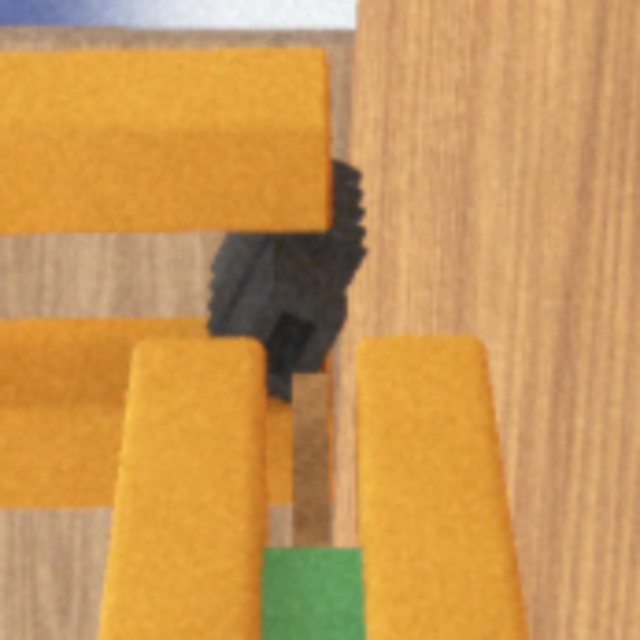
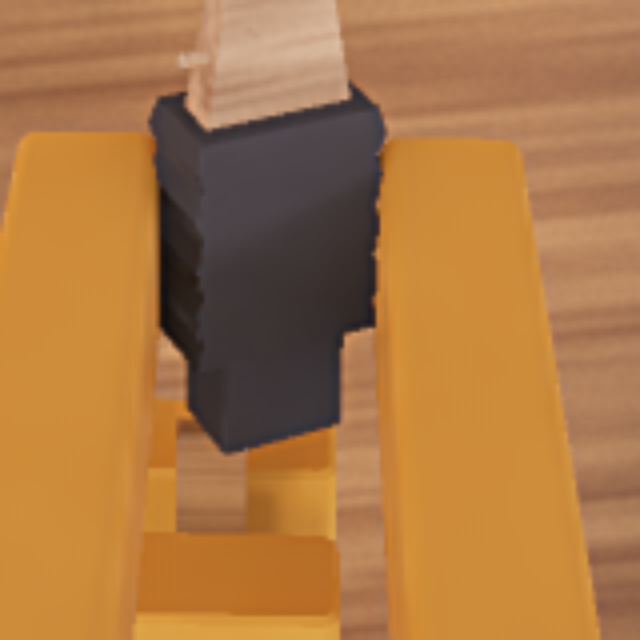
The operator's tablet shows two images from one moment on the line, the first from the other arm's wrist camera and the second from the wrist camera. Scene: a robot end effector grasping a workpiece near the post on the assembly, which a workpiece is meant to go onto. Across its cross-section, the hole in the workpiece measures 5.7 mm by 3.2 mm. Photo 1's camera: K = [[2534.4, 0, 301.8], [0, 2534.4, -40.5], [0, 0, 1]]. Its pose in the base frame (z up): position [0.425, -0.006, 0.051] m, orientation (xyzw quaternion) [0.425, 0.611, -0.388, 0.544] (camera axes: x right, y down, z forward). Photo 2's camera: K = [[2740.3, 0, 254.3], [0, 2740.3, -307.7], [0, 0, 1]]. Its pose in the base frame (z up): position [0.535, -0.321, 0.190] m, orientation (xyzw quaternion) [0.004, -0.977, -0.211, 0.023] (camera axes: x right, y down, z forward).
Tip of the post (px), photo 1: x=310, y=399
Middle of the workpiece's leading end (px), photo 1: x=285, y=346
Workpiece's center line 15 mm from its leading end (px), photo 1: x=285, y=264
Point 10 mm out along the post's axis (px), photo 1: x=309, y=341
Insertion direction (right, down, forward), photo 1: [0.00, 0.34, -0.94]
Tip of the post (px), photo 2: x=211, y=425
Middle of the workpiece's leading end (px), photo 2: x=262, y=417
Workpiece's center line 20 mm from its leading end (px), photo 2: x=266, y=174
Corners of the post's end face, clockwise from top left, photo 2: x=176, y=414, x=247, y=415, x=246, y=437, x=175, y=435
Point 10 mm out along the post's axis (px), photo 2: x=212, y=308
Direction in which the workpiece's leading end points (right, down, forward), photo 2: [-0.01, 0.95, 0.32]
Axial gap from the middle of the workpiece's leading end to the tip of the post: 2.1 mm
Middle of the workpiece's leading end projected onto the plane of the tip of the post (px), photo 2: x=262, y=442
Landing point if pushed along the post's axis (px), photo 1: x=285, y=358
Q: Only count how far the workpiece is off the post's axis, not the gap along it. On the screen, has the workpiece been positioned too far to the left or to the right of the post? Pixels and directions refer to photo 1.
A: It has been positioned too far to the left.
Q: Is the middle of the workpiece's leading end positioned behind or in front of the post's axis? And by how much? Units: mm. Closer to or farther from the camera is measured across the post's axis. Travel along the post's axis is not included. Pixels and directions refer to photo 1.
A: In front, 3.8 mm
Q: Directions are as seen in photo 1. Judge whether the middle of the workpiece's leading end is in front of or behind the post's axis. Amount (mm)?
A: In front, 3.8 mm
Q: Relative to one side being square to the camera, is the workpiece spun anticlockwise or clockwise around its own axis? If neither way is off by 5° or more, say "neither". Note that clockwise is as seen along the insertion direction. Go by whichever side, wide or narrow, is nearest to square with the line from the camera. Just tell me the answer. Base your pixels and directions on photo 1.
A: Anticlockwise
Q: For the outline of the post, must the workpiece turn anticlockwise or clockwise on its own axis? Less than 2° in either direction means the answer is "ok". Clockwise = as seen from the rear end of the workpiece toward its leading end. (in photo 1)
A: Clockwise
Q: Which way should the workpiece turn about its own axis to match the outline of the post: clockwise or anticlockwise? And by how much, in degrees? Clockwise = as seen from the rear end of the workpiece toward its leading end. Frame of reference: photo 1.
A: Clockwise, 27°
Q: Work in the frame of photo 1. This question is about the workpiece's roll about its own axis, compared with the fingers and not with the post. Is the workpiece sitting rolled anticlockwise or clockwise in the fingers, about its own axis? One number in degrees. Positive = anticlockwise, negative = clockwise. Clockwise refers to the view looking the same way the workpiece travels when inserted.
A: +27
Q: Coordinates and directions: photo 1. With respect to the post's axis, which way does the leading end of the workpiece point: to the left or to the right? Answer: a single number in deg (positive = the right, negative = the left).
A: 0
